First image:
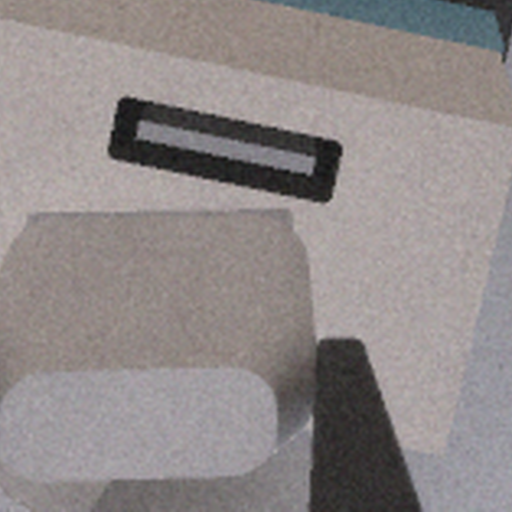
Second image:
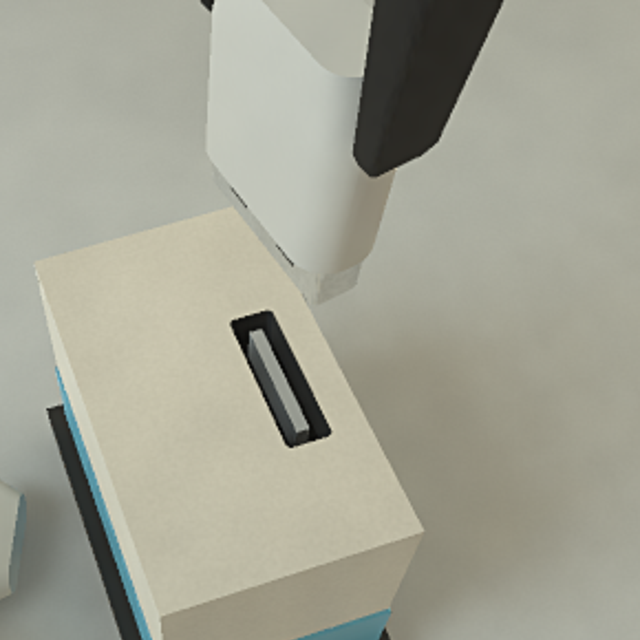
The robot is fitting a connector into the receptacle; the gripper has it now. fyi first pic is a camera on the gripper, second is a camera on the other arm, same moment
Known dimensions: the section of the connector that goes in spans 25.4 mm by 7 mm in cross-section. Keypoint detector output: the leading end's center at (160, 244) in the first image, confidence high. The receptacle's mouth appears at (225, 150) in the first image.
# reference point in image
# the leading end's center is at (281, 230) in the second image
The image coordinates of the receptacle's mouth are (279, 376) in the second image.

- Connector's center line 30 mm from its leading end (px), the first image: (141, 404)
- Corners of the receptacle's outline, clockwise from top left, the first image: (119, 94), (344, 142), (330, 205), (105, 158)
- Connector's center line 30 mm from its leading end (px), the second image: (313, 32)
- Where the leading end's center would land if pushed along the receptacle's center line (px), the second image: (268, 356)
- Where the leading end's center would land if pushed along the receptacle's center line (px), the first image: (189, 143)

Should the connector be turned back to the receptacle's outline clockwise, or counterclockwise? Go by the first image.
clockwise

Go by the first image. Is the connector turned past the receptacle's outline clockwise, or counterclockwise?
counterclockwise
